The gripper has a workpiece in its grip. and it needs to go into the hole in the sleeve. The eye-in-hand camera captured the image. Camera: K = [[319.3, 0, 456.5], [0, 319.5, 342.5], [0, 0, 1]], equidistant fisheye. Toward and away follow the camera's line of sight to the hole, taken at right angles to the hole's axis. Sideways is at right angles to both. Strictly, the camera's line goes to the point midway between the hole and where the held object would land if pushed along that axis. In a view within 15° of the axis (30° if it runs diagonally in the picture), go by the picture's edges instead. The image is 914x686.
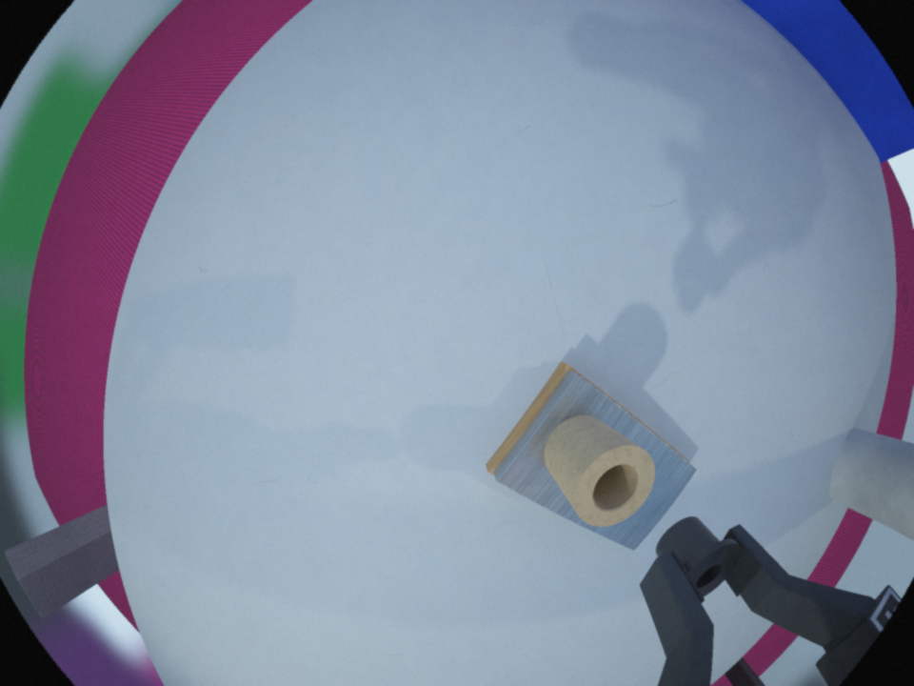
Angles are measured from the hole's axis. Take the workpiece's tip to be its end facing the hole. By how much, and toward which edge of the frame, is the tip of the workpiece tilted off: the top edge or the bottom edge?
5.4° toward the top edge

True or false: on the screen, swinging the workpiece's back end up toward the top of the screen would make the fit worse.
False

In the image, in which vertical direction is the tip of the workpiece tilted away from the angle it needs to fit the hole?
Up

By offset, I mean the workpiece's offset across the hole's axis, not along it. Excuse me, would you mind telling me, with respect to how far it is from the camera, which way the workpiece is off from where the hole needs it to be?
Too far from the camera

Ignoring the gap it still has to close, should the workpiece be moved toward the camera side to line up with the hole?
Yes
